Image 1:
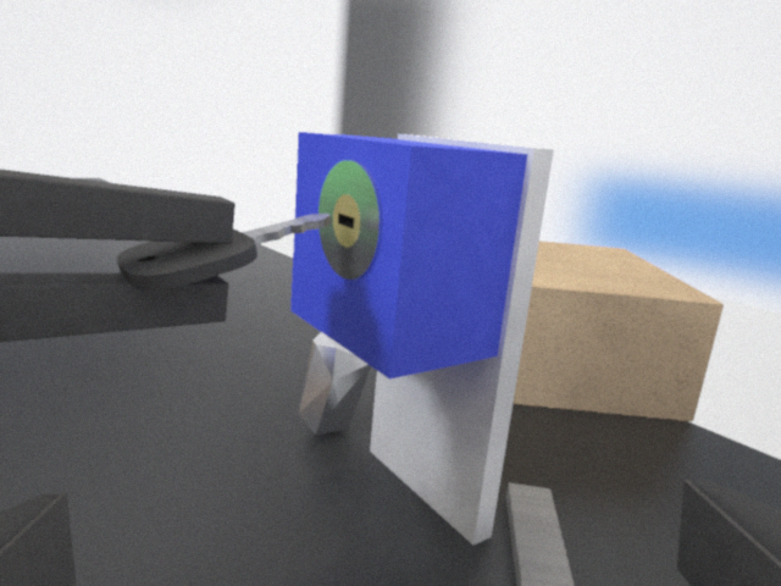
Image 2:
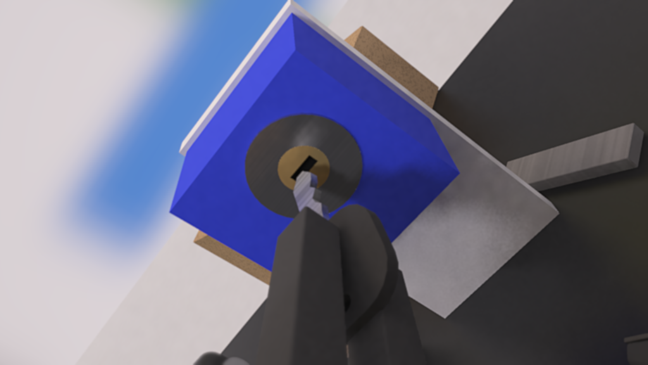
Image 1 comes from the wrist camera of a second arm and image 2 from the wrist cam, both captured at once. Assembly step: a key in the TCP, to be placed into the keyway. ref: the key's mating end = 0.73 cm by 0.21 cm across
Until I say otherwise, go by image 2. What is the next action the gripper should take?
Tilt the key's back end 9° left and 9° to the near side, pivoting on its tip. Shift the key 0.8 mm to the far side. Then push it straight in.
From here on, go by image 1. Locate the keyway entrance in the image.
(346, 220)
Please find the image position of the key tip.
(328, 218)
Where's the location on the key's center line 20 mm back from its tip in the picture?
(253, 238)
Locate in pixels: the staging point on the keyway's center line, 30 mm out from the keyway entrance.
(230, 223)
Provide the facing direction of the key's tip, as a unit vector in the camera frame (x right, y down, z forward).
[0.82, -0.30, 0.49]
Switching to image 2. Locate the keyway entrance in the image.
(303, 169)
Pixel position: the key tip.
(303, 176)
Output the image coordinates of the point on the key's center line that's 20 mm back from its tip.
(321, 228)
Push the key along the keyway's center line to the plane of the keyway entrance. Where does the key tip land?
(302, 166)
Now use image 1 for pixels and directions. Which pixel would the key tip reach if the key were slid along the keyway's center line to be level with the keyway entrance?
(347, 218)
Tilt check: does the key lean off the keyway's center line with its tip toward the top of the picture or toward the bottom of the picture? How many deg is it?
Up, 12°
